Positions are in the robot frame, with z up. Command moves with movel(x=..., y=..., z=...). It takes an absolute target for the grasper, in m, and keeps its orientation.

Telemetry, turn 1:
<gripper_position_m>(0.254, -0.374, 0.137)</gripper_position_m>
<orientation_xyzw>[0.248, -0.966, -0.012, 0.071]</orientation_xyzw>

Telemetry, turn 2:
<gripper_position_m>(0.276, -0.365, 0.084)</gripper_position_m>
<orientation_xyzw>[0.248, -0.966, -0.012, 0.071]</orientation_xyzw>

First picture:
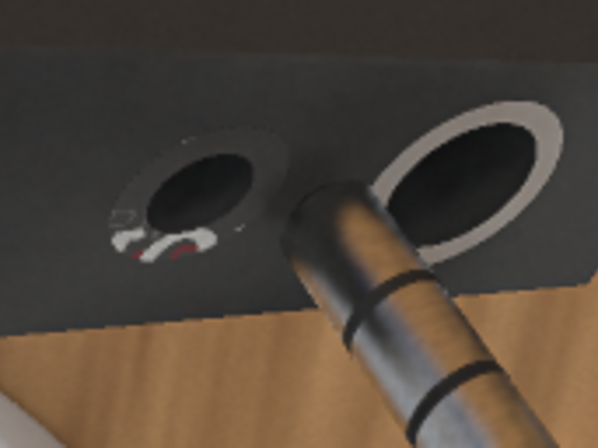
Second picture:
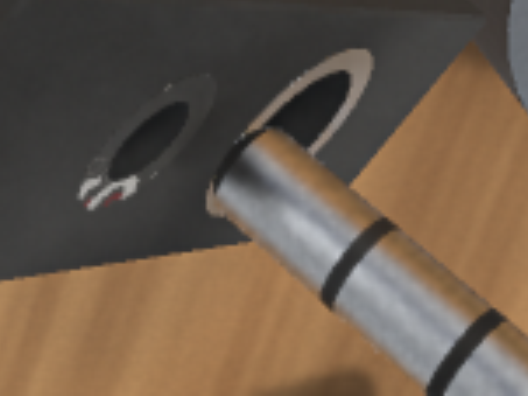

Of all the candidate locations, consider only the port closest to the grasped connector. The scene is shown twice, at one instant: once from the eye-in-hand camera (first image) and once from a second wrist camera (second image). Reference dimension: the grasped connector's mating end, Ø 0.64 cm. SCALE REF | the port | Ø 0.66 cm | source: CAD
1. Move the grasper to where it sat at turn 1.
movel(x=0.254, y=-0.374, z=0.137)
